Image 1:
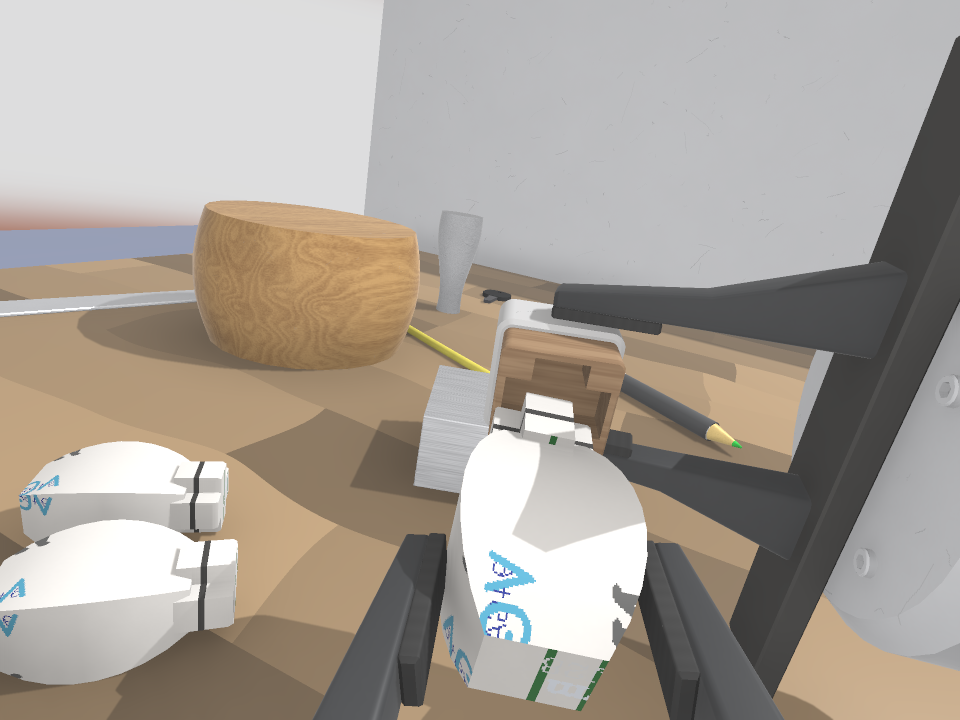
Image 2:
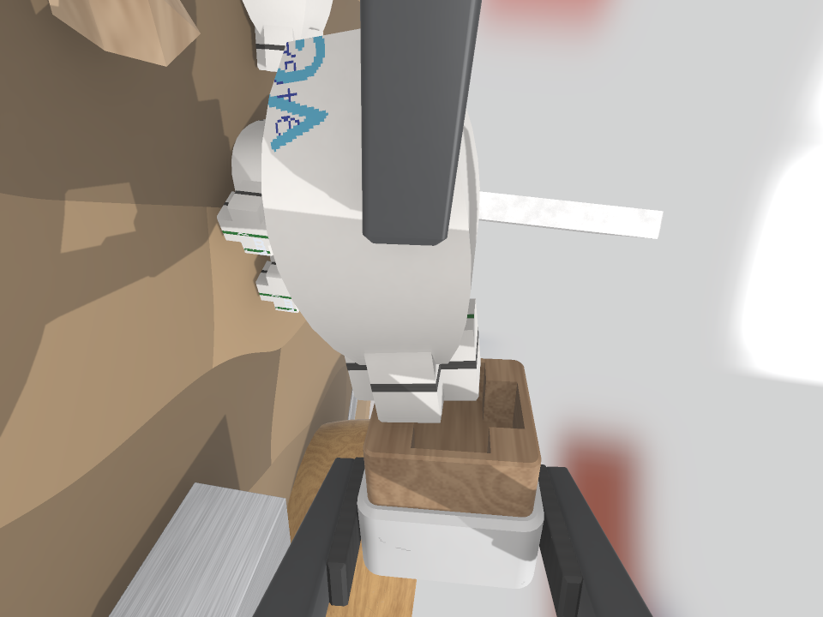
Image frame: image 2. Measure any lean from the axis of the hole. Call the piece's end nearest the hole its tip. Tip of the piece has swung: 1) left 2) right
2

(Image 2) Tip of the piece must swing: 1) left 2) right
1

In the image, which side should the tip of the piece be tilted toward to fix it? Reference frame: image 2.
Left

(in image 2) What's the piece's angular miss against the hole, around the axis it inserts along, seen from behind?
4 degrees clockwise

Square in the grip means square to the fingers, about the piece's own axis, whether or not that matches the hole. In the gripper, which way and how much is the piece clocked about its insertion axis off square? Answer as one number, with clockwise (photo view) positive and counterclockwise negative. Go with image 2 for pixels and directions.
12°

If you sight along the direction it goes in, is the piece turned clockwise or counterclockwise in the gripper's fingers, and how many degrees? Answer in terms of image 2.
Clockwise, 12 degrees

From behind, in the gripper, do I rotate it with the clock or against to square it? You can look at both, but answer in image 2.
against

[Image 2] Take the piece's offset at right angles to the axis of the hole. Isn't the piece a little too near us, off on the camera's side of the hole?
No

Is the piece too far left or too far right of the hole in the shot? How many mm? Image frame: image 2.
Left, 5 mm
